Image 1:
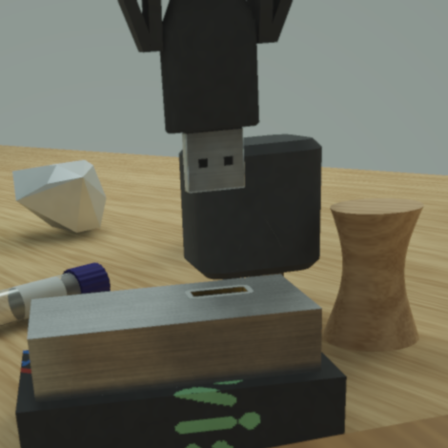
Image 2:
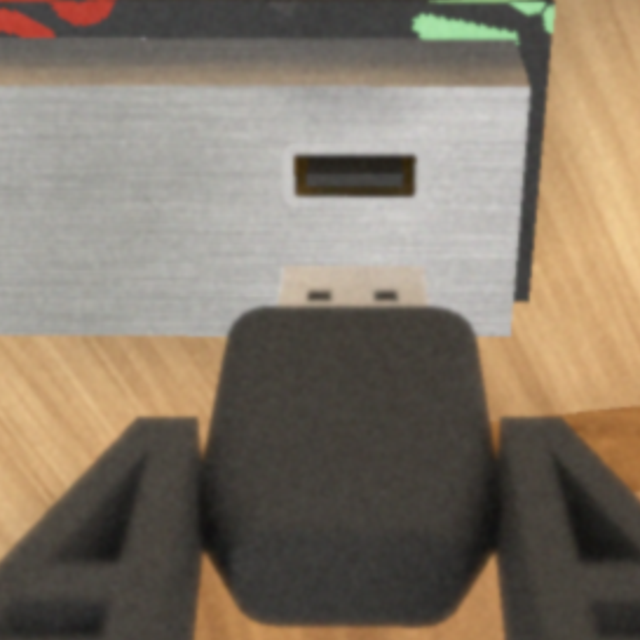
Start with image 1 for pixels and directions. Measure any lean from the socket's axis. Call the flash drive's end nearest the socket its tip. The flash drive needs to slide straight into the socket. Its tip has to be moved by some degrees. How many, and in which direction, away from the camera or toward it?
3 degrees, away from the camera.
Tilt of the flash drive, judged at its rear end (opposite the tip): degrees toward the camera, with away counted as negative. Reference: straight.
-3°
